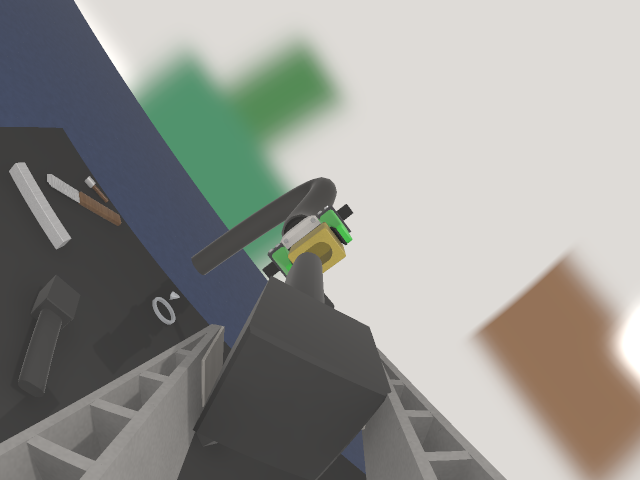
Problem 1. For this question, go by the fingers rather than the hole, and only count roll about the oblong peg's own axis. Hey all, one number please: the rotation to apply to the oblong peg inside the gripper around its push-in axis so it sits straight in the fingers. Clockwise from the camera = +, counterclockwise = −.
-21°
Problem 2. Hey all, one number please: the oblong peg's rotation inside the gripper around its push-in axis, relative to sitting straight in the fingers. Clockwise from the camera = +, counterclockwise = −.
21°
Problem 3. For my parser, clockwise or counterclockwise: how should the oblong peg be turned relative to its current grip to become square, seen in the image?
counterclockwise
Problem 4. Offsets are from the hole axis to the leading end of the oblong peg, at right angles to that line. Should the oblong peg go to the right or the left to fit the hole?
It should go to the right.
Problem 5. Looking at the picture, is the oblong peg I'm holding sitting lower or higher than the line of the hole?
higher
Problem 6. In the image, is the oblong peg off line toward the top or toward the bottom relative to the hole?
Toward the top
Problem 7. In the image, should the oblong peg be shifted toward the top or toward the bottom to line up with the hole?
Toward the bottom
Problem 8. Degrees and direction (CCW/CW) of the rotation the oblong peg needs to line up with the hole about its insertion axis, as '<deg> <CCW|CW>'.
24 CW
